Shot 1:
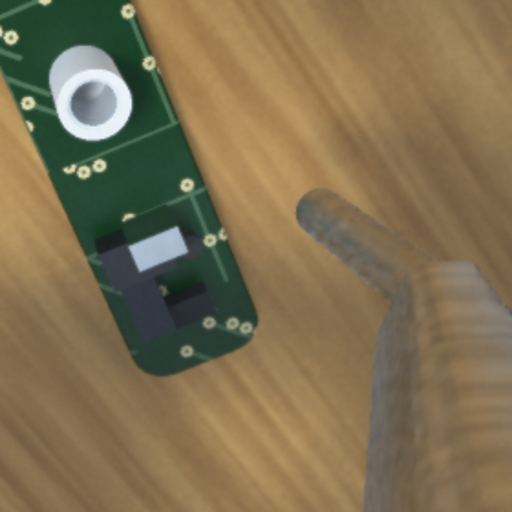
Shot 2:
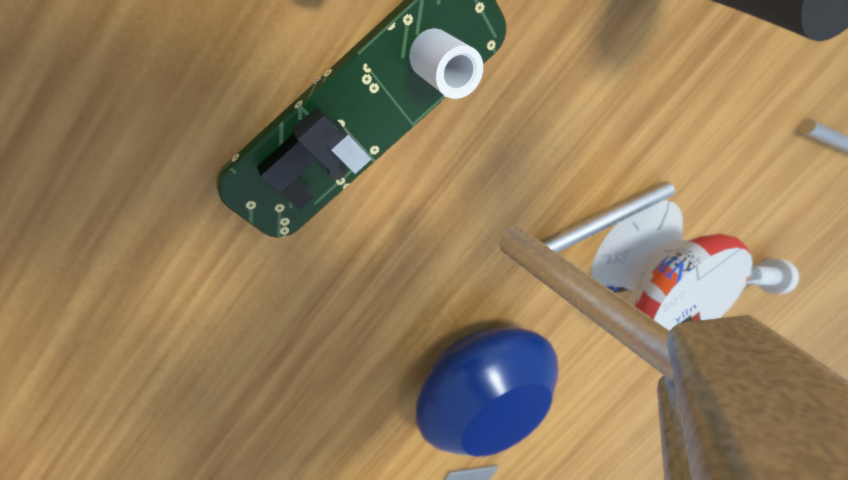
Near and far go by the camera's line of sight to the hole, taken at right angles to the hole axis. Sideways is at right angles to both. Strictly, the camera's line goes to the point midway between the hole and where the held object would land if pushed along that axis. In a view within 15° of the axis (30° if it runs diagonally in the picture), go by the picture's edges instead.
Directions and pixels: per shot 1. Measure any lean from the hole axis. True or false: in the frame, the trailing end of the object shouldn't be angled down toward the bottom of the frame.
False
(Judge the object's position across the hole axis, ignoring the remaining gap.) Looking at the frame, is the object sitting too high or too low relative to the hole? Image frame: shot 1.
Too low
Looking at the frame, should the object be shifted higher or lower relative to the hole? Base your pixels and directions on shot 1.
Higher
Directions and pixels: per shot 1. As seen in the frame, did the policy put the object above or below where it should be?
Below
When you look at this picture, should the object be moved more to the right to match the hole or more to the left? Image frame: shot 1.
left
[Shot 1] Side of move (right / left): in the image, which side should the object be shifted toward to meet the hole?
Left
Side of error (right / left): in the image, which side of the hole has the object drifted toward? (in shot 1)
Right
